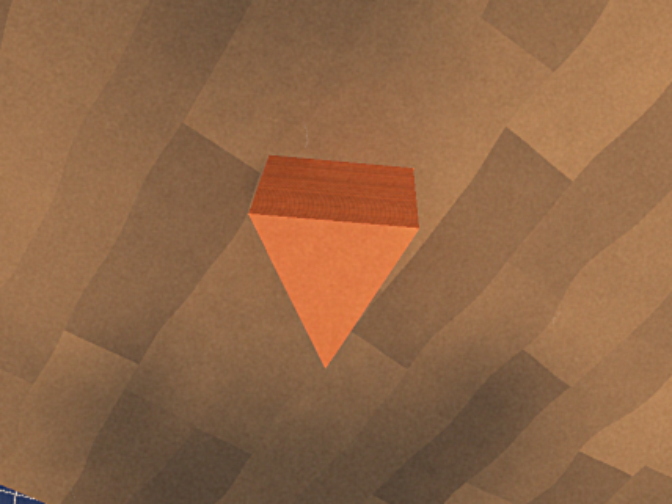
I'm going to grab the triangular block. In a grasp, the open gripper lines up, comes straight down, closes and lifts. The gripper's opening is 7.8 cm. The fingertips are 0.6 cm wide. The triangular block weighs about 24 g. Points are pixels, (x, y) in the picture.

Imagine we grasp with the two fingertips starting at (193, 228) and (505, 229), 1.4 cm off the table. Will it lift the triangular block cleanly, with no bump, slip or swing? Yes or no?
Yes
